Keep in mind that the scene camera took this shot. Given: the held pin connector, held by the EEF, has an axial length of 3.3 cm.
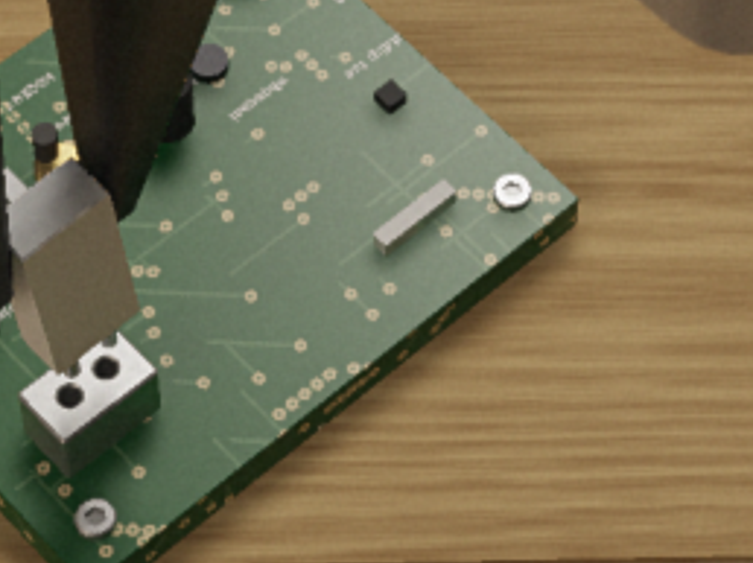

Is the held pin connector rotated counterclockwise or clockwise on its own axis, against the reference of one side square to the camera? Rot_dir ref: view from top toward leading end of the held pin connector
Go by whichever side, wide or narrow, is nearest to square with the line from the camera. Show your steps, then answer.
Across its leading end, its midline runs from (65, 376) to (115, 335)
Square to the camera, that would run from (59, 365) to (122, 345)
So it's rolled about 24° counterclockwise
Answer: Counterclockwise
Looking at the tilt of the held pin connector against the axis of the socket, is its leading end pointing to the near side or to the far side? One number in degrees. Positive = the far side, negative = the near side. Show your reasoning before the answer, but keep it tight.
Leading end at (90, 355)
30 mm back along its center line: (51, 223)
If it were straight, that would be at (71, 208)
The difference has a component of 11.1 px to the near side
At about 8.45 px/mm, that's 11.1 / 8.45 = 1.3 mm
Its top leans asin(1.3 / 30) = 2° that way, so its leading end points to the far side
Answer: 2
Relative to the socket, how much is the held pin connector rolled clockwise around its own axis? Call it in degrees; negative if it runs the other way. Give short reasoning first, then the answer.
Across its leading end, its midline runs from (65, 376) to (115, 335)
Matched to the socket, that would run from (65, 376) to (115, 335)
So it's rolled about 0°
Answer: 0
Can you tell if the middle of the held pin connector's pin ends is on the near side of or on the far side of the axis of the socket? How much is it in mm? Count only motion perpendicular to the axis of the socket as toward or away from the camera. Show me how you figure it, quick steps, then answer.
Leading end at (90, 355), socket at (87, 381)
Gap along the axis ≈ 5.8 mm
Pushed straight in, it lands at (94, 381)
Its miss has a component of 1.1 px to the near side
Scale that way ≈ 8.08 px/mm
Offset = 1.1 / 8.08 = 0.1 mm
Answer: Near side, 0.1 mm
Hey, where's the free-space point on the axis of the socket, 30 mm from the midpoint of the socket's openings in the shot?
(68, 238)
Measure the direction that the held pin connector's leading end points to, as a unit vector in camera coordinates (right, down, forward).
[0.03, 0.57, 0.82]
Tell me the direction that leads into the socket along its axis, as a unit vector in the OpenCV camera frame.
[-0.03, 0.61, 0.79]
